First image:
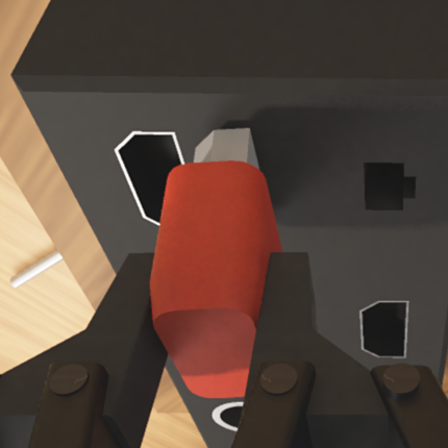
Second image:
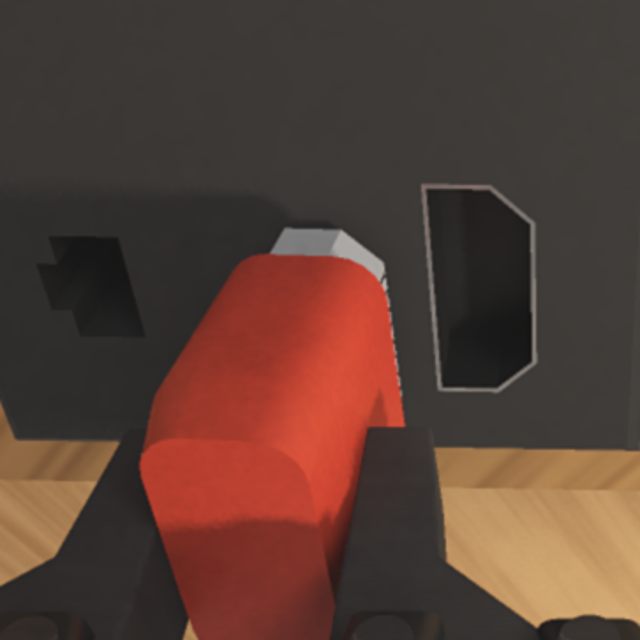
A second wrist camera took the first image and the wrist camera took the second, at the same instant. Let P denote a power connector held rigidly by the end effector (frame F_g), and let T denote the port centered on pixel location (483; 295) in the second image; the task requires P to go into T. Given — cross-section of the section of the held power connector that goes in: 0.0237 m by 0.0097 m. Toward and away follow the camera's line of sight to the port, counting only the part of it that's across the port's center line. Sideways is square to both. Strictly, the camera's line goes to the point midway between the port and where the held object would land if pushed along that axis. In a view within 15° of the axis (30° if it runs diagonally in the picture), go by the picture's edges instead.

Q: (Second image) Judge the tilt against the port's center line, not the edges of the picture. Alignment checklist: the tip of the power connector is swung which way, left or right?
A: right
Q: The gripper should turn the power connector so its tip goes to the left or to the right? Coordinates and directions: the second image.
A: So the tip goes to the left.
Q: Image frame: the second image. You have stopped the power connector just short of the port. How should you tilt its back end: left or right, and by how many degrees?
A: Right, 4°
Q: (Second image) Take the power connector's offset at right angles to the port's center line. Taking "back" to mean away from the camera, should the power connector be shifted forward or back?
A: forward
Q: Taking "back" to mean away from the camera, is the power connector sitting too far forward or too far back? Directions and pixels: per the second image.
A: too far back
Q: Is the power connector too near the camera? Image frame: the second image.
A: No
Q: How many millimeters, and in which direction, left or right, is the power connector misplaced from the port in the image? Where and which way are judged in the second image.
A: 13.1 mm, left
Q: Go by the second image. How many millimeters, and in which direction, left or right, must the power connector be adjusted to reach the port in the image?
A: 13.1 mm, right
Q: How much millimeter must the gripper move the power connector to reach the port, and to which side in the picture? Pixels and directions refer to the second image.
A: 13.1 mm to the right
